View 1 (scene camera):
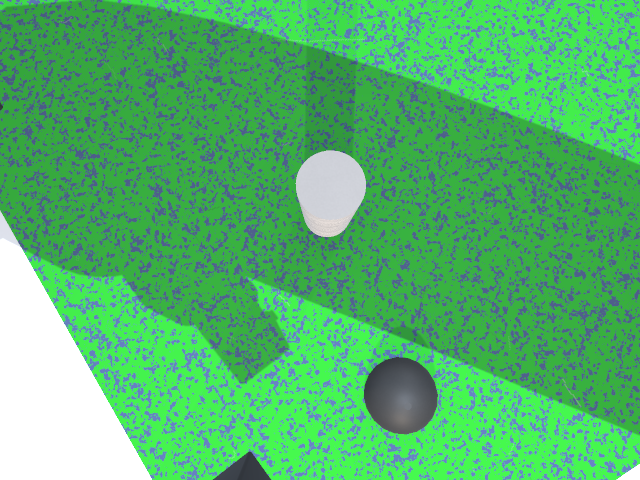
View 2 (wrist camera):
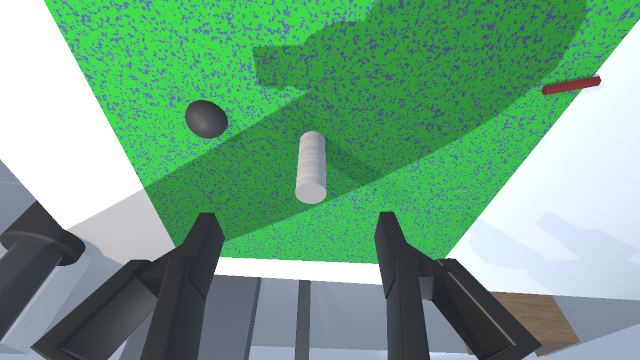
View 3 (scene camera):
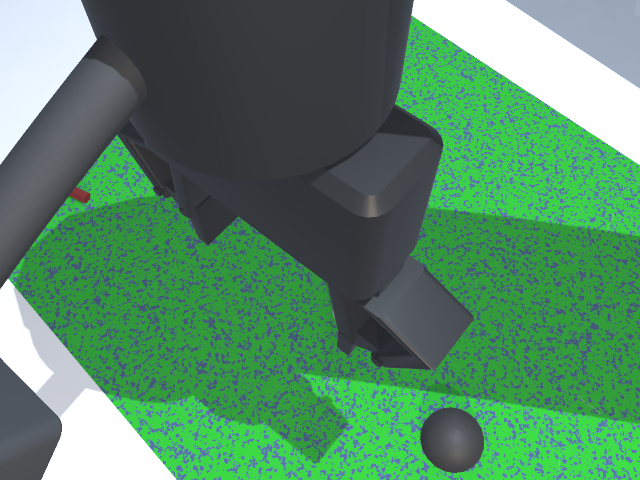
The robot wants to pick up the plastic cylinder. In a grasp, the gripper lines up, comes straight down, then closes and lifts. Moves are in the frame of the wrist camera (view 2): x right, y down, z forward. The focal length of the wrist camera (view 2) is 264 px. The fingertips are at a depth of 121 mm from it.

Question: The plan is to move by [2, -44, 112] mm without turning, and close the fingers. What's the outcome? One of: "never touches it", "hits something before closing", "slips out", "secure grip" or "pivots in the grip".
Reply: secure grip
